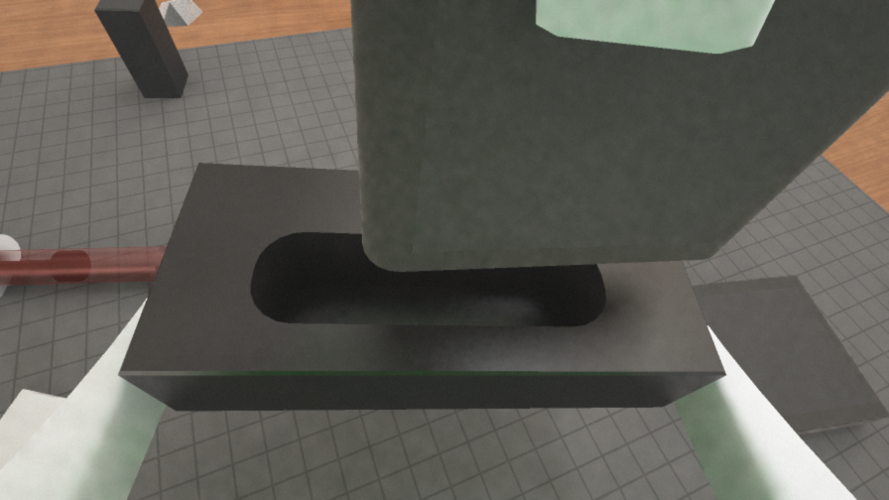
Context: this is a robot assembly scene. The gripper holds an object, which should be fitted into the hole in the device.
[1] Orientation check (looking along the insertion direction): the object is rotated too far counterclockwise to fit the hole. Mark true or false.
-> True
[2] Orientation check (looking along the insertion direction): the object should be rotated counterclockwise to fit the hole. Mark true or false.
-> False
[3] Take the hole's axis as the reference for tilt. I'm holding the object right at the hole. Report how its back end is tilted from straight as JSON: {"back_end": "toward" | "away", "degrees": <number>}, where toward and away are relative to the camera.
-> {"back_end": "away", "degrees": 3}
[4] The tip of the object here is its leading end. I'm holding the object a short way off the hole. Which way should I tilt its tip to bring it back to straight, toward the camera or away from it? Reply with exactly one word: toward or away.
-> away
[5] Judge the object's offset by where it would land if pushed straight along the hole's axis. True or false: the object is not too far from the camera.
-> False
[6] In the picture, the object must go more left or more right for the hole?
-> More left
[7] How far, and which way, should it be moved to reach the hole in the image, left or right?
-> 15.9 mm left
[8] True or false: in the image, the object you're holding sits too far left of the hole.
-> False
